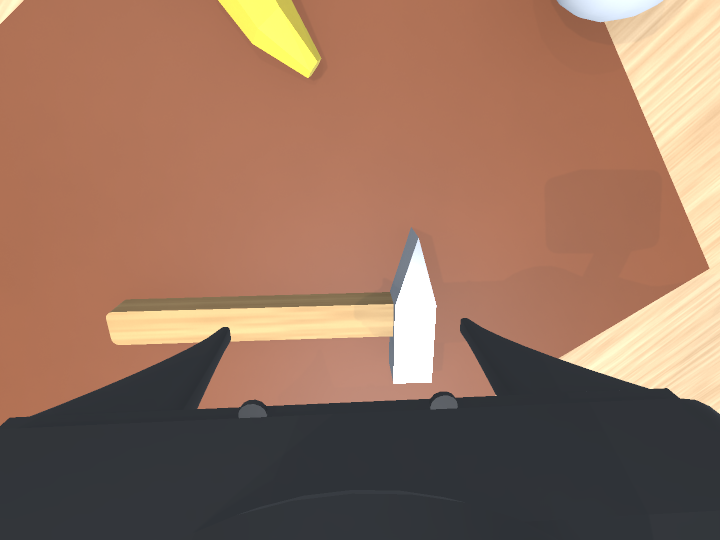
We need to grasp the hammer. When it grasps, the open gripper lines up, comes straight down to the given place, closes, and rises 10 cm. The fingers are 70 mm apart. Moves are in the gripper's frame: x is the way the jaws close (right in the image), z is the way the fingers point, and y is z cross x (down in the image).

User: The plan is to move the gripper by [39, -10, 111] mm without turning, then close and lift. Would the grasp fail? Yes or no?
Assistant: Yes

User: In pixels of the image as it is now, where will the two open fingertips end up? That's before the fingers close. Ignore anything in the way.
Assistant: [349, 217] and [473, 214]

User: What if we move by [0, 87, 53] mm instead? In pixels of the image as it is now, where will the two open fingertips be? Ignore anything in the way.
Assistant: [280, 434] and [418, 428]

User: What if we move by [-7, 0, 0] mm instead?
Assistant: [206, 334] and [437, 325]
